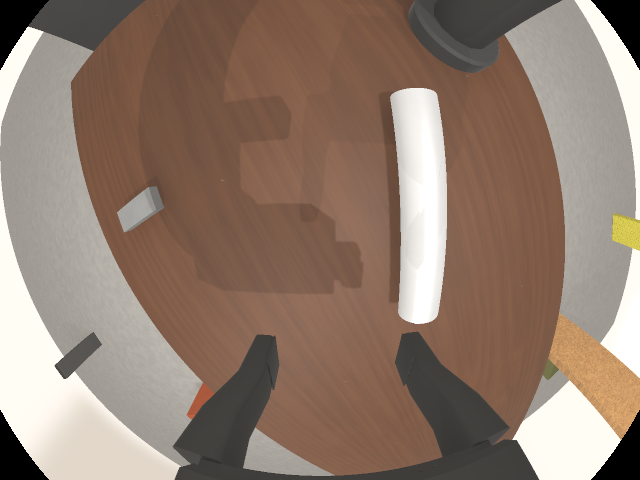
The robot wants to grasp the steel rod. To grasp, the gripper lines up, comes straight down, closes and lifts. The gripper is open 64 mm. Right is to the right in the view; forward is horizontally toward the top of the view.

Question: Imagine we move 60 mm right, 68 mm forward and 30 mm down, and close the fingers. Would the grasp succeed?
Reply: No.
